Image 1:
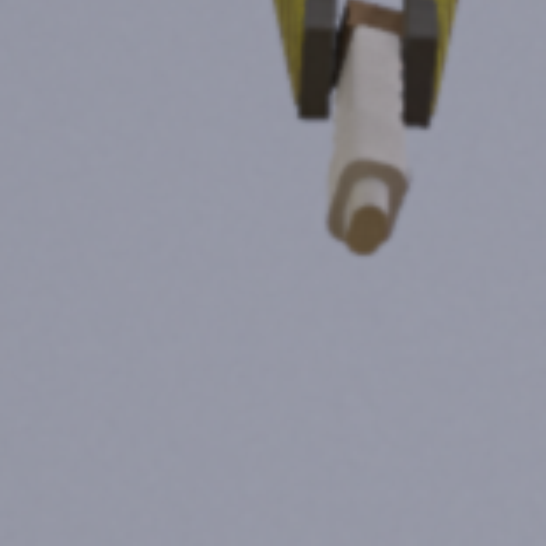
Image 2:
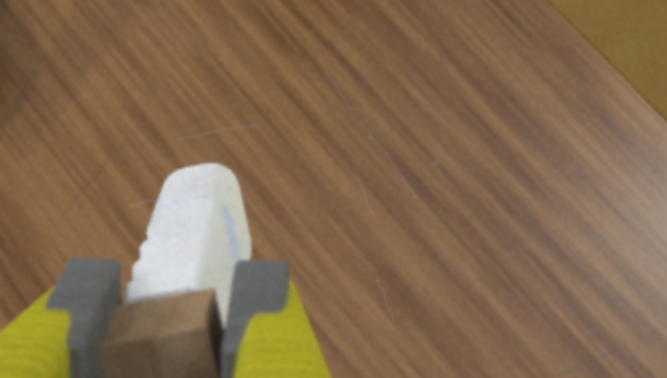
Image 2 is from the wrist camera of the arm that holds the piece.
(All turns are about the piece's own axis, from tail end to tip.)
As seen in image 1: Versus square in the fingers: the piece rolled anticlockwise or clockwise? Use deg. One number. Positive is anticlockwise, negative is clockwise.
-11
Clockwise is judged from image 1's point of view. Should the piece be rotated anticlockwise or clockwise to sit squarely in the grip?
anticlockwise
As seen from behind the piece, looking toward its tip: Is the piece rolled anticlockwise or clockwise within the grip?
anticlockwise
